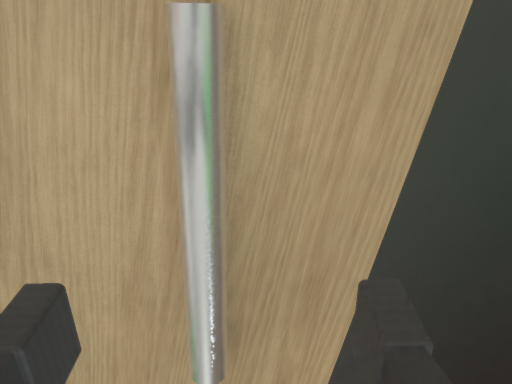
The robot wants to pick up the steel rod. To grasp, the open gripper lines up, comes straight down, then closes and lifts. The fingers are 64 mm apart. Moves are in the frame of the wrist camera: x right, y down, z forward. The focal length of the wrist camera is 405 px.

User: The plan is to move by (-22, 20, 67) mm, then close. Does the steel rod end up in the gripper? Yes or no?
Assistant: No

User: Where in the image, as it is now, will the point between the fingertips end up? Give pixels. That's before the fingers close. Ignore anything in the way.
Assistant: (176, 315)
